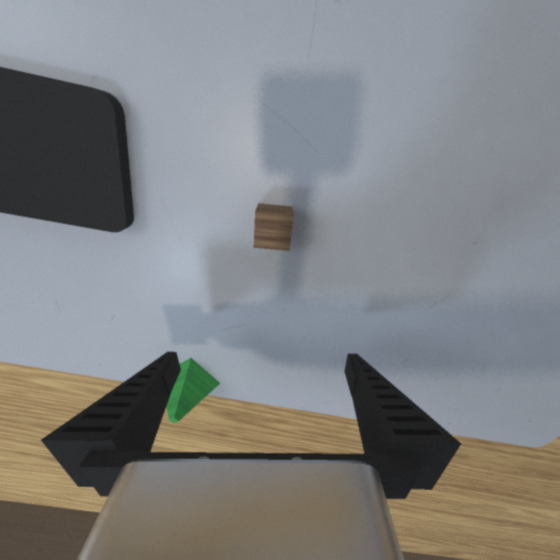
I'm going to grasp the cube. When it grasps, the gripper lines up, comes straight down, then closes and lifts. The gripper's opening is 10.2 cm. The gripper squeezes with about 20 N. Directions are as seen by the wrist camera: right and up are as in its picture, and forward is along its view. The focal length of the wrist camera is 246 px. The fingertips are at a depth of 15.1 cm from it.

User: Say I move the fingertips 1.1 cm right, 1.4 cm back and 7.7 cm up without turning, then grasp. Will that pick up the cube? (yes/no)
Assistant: yes
